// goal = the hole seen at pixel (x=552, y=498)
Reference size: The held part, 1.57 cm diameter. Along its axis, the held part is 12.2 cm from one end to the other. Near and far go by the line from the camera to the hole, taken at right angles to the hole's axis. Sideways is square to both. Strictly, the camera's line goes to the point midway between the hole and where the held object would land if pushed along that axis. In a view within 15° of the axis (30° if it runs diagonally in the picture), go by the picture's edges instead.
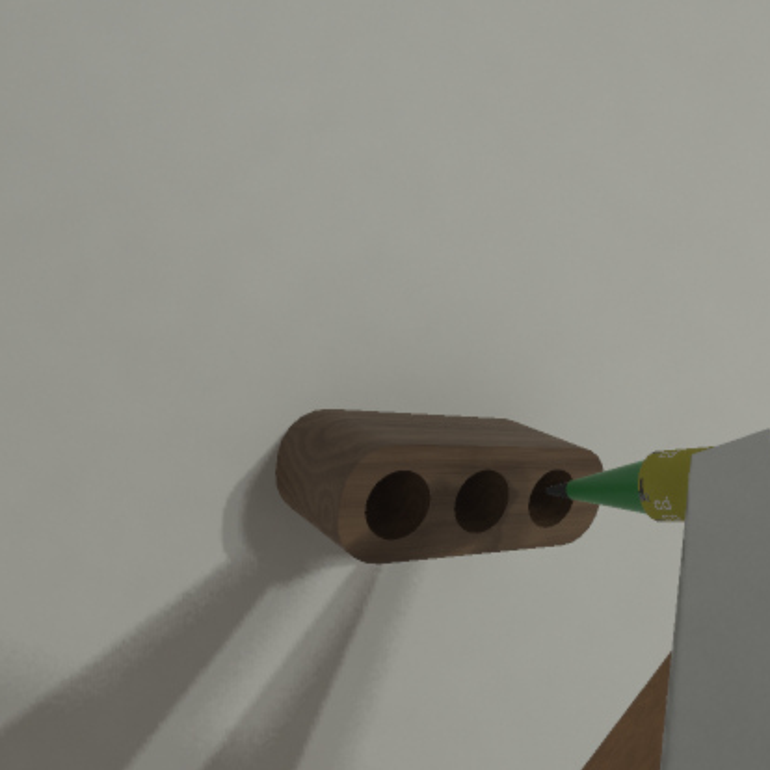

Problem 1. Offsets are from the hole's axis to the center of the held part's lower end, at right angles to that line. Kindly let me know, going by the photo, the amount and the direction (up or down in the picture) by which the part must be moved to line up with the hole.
Down, 1 mm
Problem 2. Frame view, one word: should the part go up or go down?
down
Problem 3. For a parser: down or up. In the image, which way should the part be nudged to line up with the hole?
down
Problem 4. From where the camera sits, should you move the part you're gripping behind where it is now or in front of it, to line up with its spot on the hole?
Behind
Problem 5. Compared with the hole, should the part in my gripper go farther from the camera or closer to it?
It should go farther from the camera.
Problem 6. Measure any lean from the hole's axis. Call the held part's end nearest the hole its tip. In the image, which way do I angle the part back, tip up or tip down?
Tip up
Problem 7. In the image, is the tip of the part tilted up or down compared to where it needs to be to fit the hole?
down
